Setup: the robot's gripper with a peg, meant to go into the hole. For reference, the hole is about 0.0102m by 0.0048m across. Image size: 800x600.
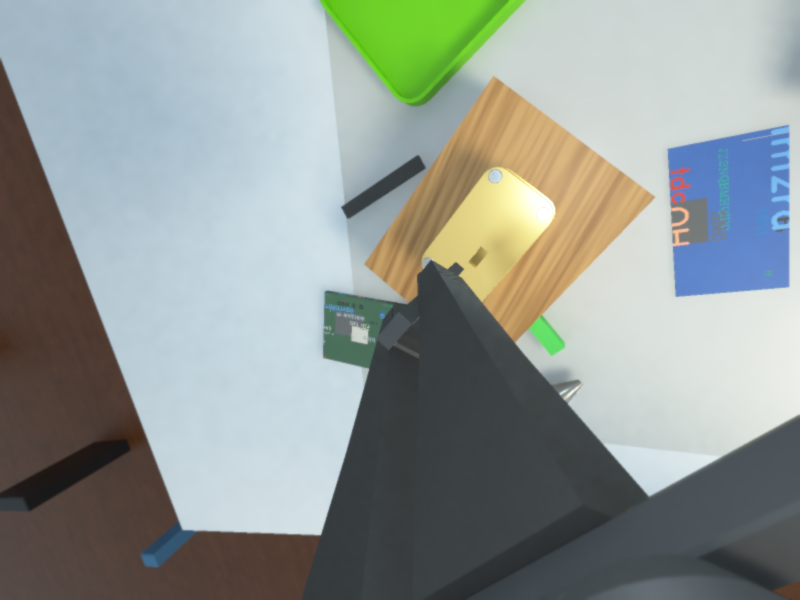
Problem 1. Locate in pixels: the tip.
[452, 274]
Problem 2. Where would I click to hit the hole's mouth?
[478, 257]
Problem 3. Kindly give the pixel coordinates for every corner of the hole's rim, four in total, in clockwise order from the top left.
[480, 246], [488, 252], [475, 268], [468, 262]
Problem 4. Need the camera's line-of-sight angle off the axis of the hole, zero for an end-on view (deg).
13
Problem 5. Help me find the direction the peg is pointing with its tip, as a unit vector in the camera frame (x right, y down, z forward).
[0.33, -0.27, 0.91]
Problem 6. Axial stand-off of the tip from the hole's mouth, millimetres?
Unclear when looking along the axis: probably 47 to 70 mm. A look from the side would settle it.
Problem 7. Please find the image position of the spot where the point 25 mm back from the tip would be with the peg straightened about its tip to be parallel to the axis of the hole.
[434, 288]
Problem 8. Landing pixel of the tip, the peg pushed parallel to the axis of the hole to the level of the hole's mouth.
[478, 254]
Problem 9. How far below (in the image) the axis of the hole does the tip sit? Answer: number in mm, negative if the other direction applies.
-1
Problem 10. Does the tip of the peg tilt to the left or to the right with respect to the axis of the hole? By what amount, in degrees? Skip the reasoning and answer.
2° left
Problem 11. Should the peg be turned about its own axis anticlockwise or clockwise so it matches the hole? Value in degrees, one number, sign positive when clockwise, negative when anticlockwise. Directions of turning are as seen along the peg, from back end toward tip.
-2
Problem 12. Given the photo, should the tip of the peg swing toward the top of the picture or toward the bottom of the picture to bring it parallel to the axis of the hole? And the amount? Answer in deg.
1° down
